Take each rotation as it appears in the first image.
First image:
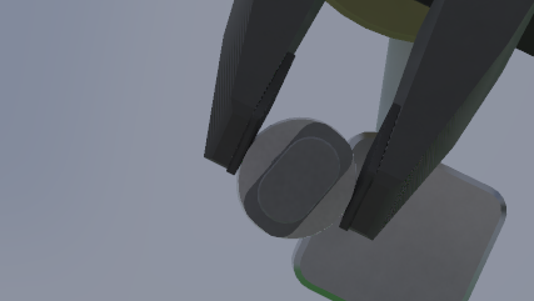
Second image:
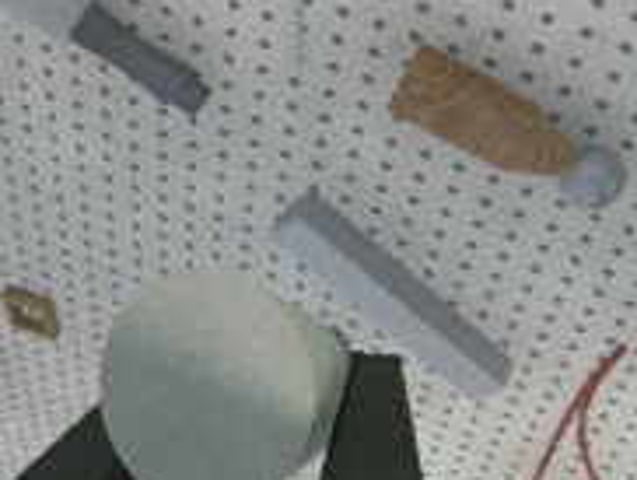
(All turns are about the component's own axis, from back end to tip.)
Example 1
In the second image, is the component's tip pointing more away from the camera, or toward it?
away
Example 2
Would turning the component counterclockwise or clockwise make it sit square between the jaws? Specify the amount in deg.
15° counterclockwise
